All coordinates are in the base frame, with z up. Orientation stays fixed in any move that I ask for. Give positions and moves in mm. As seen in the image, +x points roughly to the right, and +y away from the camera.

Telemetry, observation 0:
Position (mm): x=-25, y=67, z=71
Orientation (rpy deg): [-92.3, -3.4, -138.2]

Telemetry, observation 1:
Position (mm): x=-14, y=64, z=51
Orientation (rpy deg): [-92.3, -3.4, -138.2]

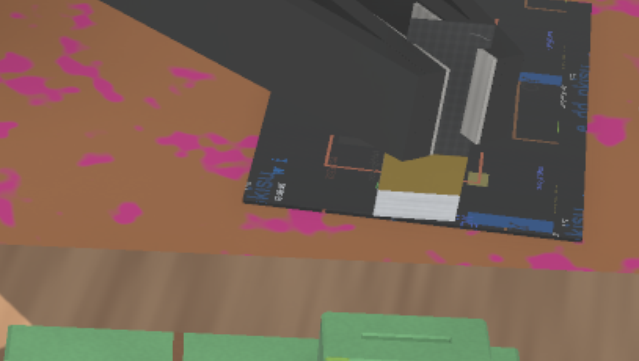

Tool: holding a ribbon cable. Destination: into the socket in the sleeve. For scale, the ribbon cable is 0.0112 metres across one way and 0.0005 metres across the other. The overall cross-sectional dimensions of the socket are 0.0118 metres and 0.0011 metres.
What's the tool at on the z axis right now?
51 mm
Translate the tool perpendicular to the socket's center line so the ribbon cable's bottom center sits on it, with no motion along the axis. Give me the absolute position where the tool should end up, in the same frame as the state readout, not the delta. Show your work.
Now at x=-14, y=64, z=51
Move by x=1, y=-8, z=0
x: -14 + 1 = -13
y: 64 - 8 = 56
z: 51 + 0 = 51
Final answer: x=-13, y=56, z=51
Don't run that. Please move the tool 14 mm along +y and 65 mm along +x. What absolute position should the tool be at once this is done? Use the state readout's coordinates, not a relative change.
x=51, y=78, z=51
